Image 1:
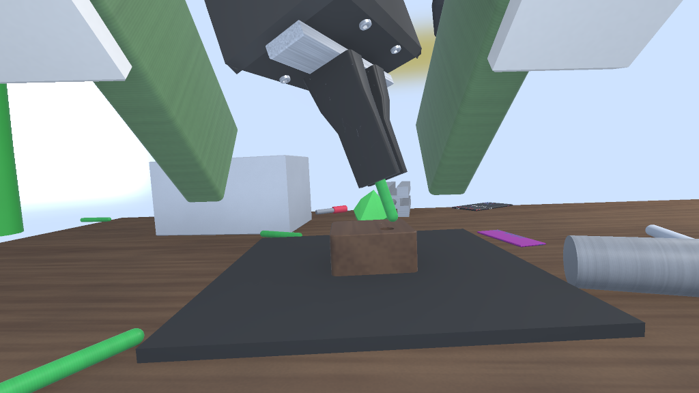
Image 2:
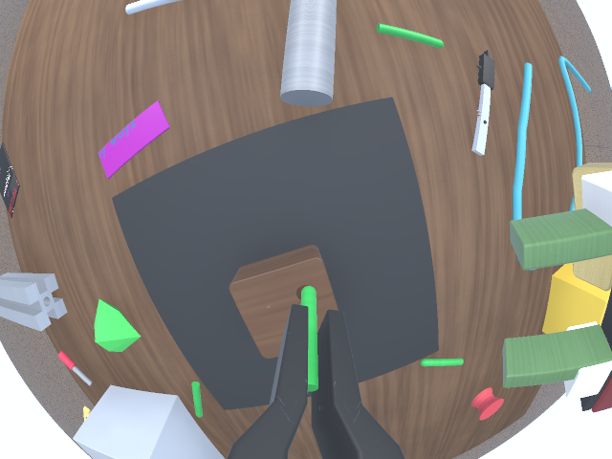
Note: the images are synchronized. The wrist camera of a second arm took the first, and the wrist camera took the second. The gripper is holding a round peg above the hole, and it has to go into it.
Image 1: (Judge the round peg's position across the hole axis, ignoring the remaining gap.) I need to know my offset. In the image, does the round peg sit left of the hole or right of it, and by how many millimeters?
Right of it, 3.5 mm
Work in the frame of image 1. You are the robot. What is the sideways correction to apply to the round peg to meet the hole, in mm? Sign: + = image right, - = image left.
-3.5 mm
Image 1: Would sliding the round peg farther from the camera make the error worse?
No
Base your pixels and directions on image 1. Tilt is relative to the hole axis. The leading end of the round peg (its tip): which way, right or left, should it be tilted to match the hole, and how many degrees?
Left, 18°
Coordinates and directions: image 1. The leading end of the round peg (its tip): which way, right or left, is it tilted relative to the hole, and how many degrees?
Right, 18°
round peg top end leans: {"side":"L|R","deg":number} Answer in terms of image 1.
{"side":"L","deg":18}
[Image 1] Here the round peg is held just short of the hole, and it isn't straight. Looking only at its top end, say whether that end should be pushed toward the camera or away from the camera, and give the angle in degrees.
Toward the camera, 7°
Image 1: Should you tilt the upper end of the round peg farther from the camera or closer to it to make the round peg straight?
closer
